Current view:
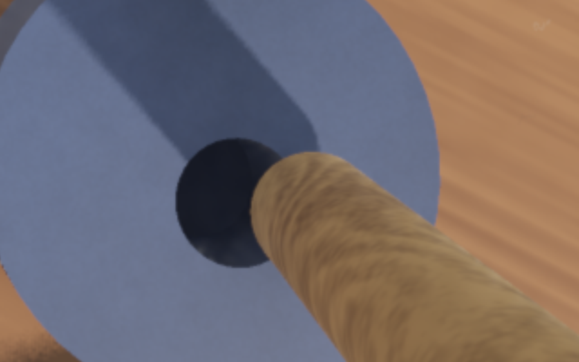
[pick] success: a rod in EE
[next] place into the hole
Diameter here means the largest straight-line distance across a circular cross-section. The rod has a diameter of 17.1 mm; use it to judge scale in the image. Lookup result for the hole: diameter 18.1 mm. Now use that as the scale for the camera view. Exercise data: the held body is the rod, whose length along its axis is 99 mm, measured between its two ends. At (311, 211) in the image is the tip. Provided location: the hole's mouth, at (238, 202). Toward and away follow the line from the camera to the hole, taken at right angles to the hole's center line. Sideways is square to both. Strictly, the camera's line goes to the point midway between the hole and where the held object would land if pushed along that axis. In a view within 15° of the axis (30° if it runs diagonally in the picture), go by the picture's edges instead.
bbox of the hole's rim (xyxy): [175, 138, 301, 267]
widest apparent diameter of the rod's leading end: 99 px
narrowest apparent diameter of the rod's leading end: 94 px
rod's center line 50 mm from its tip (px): (426, 327)
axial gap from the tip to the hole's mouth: 4.8 mm
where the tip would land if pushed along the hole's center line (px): (299, 205)
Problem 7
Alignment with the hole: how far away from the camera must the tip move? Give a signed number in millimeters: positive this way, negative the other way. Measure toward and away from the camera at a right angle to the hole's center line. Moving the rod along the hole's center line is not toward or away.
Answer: -7.9
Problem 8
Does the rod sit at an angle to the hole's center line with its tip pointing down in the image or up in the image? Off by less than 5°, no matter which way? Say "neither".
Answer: up
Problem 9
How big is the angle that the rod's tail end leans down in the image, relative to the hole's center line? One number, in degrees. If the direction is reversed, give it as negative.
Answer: +6
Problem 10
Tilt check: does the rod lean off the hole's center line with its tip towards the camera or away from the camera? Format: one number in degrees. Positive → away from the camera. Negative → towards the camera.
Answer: +6
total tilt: 8°
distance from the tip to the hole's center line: 8.7 mm
